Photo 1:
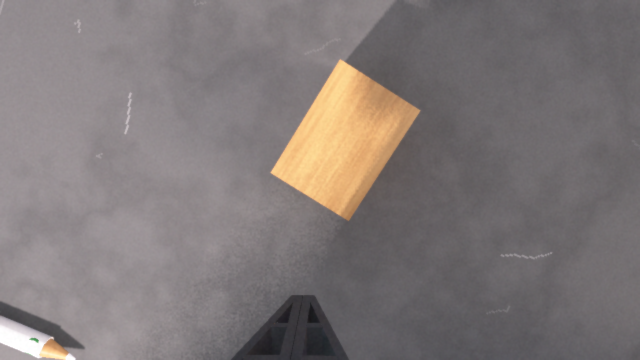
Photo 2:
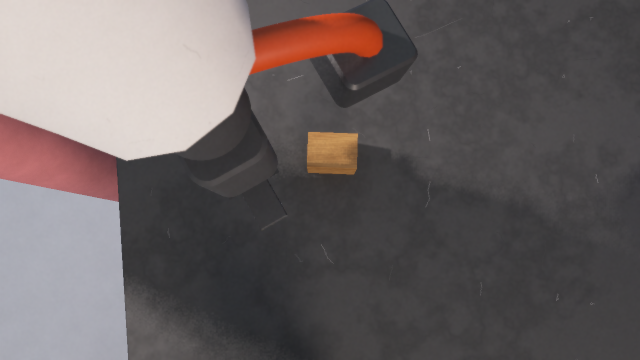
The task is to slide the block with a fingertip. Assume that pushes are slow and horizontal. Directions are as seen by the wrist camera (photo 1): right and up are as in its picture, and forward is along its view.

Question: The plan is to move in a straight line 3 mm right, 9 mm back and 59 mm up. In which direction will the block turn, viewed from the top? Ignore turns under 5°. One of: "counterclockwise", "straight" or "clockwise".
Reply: clockwise

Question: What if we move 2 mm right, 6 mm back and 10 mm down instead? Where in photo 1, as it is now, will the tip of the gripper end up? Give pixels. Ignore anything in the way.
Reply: (307, 348)

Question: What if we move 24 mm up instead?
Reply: (303, 243)
